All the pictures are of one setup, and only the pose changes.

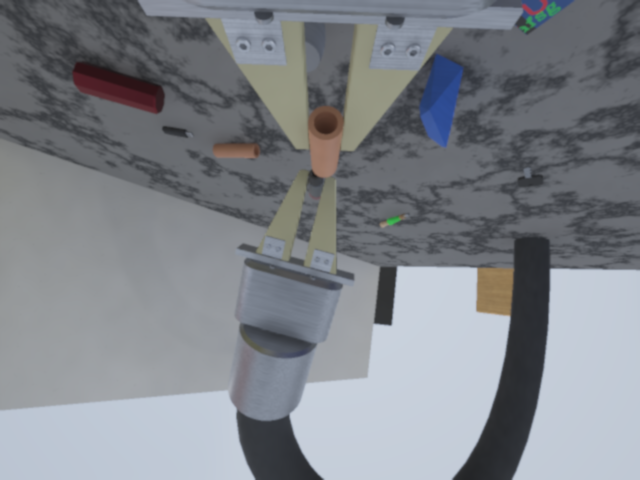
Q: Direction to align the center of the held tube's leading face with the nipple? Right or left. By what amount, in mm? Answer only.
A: Left, 6.1 mm
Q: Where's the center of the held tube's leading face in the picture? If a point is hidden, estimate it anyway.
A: [324, 165]
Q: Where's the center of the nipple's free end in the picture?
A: [315, 173]

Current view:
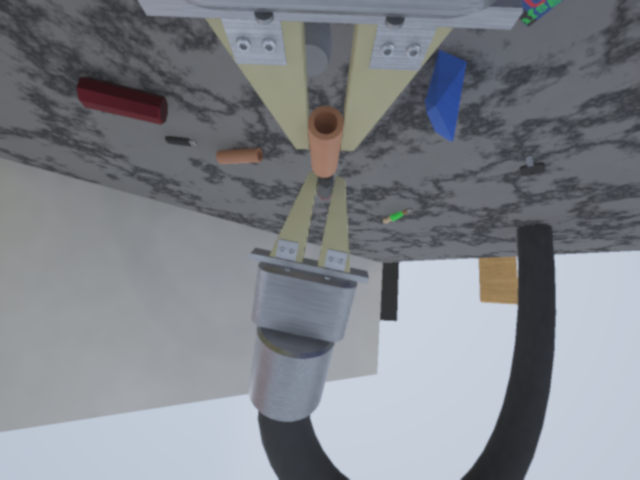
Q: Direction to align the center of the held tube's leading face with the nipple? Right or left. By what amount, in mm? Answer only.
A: Right, 1.6 mm
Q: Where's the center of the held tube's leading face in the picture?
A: [324, 165]
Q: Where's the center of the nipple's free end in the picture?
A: [326, 174]

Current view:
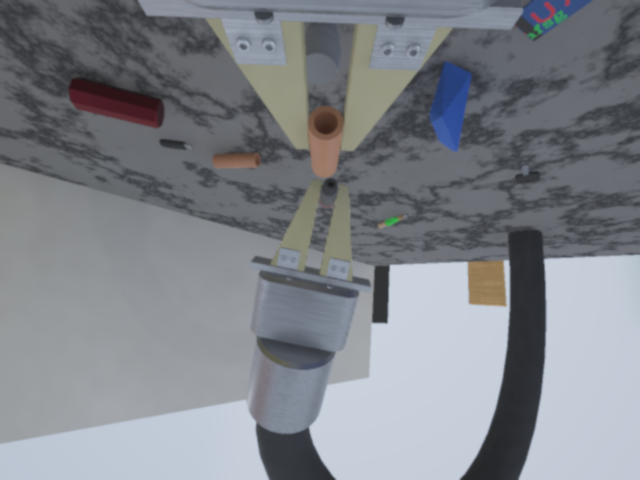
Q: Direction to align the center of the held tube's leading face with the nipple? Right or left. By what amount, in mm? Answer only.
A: Right, 6.7 mm
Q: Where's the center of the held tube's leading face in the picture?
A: [324, 165]
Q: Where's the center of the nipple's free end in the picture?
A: [330, 183]

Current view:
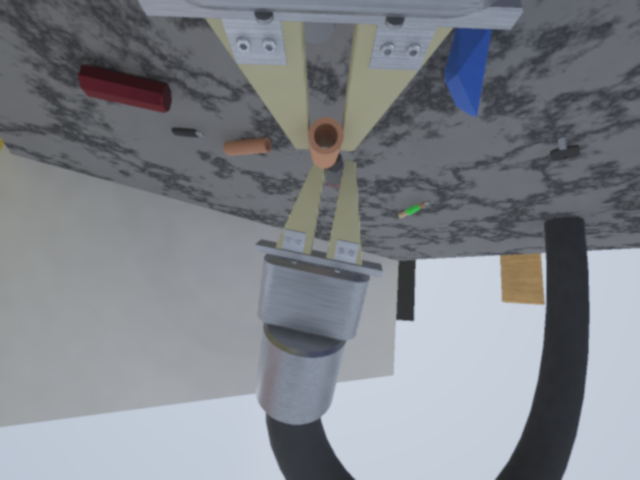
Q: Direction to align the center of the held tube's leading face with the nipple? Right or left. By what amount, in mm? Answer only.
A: Right, 6.7 mm
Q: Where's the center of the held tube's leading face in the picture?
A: [324, 155]
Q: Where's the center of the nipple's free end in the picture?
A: [334, 156]

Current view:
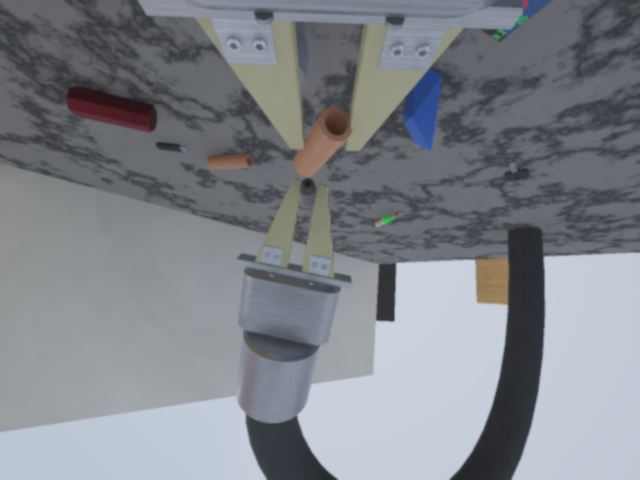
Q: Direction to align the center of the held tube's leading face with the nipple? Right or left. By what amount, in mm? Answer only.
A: Left, 0.7 mm
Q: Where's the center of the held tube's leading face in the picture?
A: [305, 164]
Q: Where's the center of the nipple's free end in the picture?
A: [307, 183]

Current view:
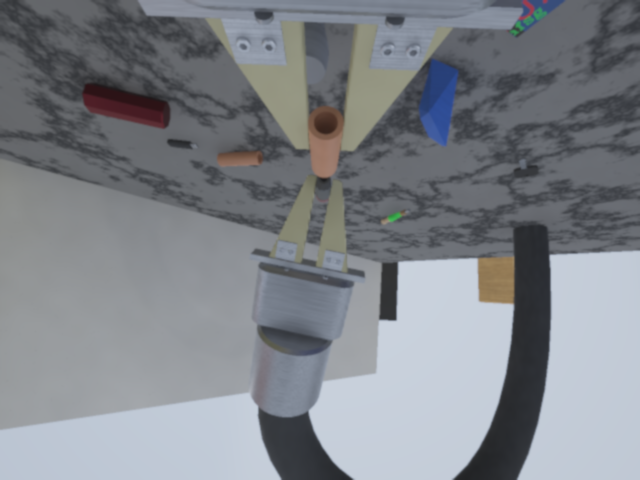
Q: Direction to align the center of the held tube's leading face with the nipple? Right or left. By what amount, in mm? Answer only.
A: 0.0 mm
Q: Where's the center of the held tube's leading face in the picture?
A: [324, 165]
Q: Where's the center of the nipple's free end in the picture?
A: [323, 178]

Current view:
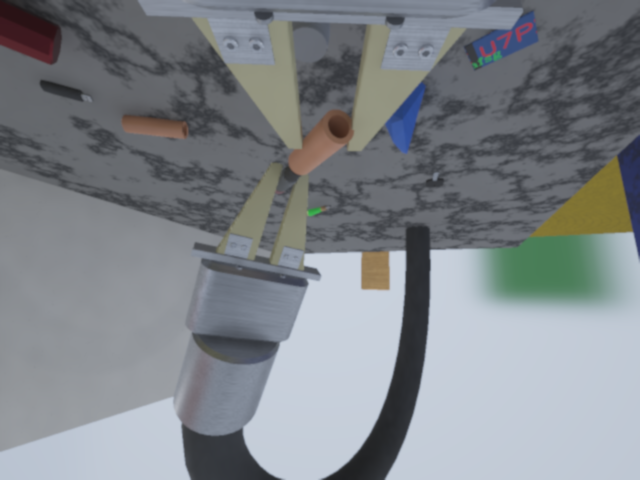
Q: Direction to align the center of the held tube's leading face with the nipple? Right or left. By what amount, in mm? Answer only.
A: Right, 1.3 mm
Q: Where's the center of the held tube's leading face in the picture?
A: [300, 162]
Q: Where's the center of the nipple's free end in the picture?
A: [296, 169]
